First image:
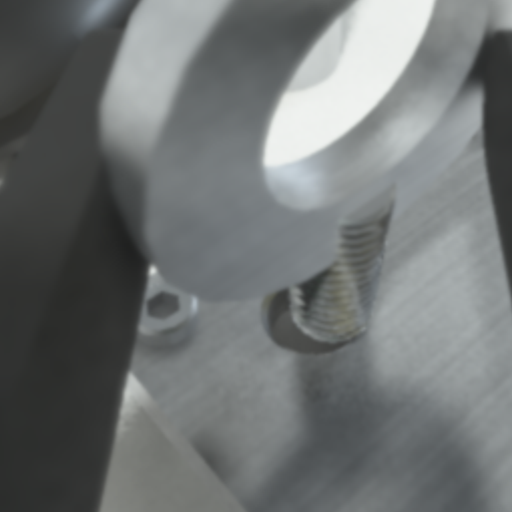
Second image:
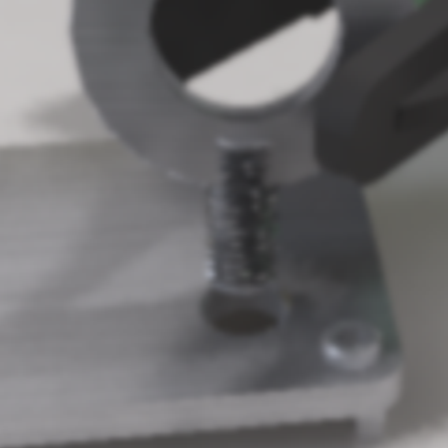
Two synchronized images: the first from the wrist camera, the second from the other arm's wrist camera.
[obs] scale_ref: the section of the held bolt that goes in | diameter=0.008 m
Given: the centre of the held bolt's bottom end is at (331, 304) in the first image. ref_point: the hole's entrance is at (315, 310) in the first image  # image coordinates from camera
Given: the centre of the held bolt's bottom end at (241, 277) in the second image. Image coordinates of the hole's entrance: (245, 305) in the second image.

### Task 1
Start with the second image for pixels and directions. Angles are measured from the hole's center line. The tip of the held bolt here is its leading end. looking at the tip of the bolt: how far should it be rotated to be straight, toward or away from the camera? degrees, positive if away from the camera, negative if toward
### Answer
+9°
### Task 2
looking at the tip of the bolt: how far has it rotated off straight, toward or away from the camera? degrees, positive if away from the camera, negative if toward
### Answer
-9°
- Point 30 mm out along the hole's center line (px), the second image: (235, 76)
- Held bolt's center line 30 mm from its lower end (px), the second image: (244, 25)
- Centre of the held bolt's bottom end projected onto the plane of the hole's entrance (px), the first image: (331, 321)
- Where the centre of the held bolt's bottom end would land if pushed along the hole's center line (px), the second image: (242, 294)
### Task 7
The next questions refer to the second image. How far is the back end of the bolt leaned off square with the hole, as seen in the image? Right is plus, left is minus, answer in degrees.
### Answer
3°
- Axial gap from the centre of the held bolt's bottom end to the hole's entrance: 2.5 mm
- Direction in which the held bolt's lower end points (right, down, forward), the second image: [-0.06, 0.90, 0.44]
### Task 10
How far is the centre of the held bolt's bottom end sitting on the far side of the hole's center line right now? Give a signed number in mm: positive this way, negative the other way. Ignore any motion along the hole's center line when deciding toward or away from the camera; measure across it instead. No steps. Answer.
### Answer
+2.0
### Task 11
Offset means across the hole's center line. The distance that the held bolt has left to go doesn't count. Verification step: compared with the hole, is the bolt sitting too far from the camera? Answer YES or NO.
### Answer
YES
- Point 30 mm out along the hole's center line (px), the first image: (308, 46)
